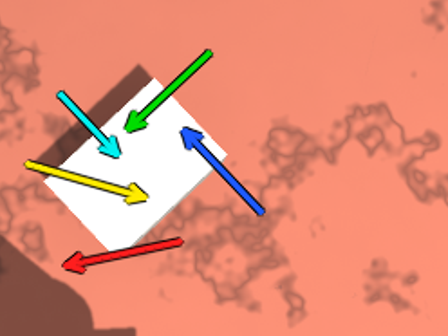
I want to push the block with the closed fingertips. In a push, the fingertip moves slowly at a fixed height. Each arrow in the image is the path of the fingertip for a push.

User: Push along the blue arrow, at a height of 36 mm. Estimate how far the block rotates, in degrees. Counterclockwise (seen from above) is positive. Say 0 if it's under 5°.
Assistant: 34
